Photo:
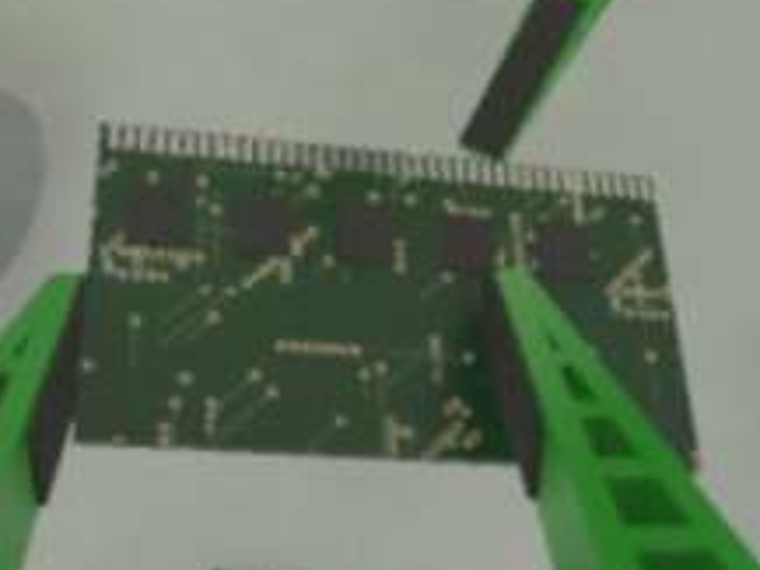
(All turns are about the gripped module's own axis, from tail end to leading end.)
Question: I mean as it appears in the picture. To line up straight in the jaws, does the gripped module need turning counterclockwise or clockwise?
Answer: counterclockwise

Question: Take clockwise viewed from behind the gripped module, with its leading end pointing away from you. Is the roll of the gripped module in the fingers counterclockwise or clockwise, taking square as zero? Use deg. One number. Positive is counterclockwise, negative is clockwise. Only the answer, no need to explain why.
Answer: -10.4

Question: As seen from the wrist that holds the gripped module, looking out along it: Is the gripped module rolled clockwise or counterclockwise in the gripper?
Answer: clockwise

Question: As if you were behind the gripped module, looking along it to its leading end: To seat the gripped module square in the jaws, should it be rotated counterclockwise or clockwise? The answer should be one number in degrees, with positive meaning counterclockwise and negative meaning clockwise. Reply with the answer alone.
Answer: +10.4
